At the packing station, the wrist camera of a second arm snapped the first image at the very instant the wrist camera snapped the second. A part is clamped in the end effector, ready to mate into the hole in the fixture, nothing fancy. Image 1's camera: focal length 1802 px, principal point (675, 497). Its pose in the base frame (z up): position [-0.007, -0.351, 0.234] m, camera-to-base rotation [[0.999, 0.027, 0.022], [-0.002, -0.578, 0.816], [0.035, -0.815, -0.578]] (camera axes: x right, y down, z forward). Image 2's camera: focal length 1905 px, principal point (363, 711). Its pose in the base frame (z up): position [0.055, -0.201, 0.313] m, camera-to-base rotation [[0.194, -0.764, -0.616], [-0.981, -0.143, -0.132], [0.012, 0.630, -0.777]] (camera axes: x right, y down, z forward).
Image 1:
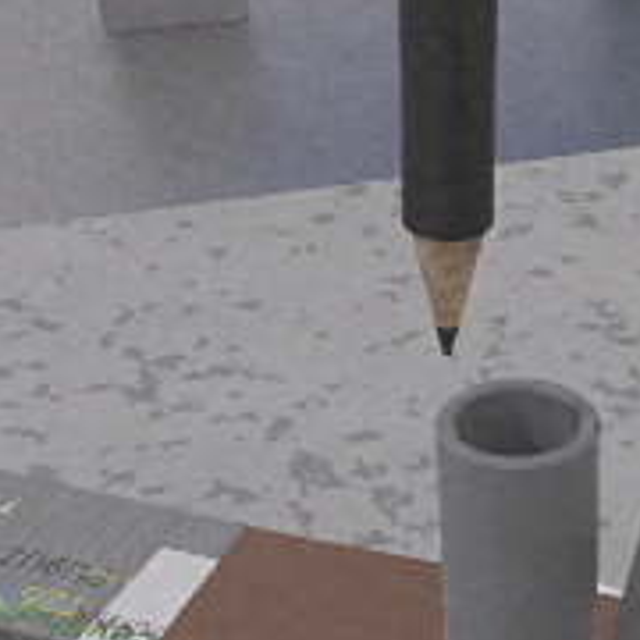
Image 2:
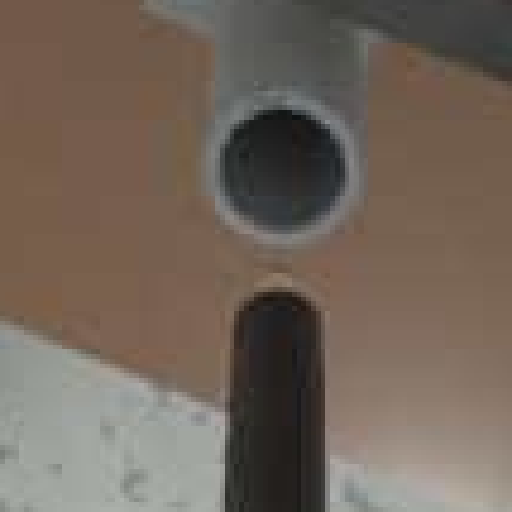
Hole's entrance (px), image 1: (517, 419)
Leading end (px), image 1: (447, 353)
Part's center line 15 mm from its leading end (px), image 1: (447, 203)
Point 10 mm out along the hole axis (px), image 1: (515, 325)
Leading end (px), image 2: (279, 268)
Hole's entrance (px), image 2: (281, 171)
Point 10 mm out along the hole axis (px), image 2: (279, 217)
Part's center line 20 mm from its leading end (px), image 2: (277, 365)
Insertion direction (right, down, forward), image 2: [-0.01, -0.63, 0.78]
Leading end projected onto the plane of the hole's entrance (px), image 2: (280, 233)
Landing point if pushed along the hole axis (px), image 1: (450, 422)

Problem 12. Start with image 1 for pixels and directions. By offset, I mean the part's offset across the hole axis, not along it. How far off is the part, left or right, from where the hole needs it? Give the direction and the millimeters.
6.2 mm left

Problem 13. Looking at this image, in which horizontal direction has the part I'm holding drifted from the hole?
To the left.

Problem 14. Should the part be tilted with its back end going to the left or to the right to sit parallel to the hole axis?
Left

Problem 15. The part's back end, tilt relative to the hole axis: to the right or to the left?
Right
